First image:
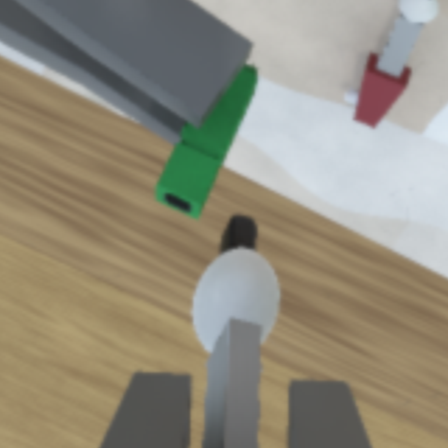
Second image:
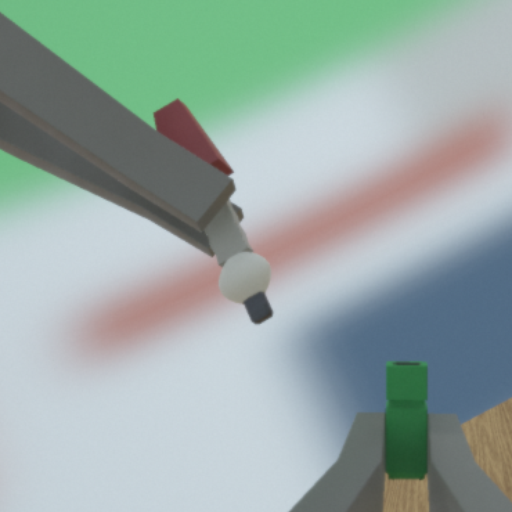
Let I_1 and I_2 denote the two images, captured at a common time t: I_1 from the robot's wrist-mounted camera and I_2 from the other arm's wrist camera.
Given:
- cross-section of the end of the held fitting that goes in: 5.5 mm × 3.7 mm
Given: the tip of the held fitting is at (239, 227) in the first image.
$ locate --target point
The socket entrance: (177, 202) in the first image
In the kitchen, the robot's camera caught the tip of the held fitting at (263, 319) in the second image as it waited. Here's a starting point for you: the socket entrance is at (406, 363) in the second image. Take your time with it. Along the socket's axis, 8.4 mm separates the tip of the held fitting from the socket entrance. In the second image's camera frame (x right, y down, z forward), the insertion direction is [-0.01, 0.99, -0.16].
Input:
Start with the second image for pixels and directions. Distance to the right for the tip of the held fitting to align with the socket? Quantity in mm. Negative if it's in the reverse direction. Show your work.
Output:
Tip at (263, 319), socket at (406, 363)
Gap along the axis ≈ 8.4 mm
Pushed straight in, it lands at (262, 355)
Its miss has a component of 144.3 px to the left
Scale that way ≈ 4.29 px/mm
Offset = 144.3 / 4.29 = 33.6 mm
Final answer: 33.6

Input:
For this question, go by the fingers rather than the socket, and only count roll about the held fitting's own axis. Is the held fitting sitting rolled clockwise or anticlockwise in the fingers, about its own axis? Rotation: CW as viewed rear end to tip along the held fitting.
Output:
clockwise

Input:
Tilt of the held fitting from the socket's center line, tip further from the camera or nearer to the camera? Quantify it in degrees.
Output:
nearer, 22 deg

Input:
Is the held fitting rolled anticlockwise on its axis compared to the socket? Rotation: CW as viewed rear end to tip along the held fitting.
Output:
no

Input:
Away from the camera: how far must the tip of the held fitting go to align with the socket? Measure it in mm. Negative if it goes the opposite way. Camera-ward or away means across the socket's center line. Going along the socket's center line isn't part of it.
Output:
-14.3

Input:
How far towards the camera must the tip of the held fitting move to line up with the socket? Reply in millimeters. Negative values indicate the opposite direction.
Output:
14.3

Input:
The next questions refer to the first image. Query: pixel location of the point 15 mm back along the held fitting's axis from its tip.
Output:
(234, 324)

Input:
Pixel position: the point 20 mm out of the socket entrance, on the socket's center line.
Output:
(120, 327)

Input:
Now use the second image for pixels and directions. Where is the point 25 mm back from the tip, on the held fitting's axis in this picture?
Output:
(226, 235)

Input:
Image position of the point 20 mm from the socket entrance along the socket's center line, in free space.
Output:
(407, 273)

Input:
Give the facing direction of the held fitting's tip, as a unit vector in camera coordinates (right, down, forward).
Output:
[0.47, 0.78, -0.42]

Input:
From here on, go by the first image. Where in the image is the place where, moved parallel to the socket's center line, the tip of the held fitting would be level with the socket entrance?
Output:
(264, 167)
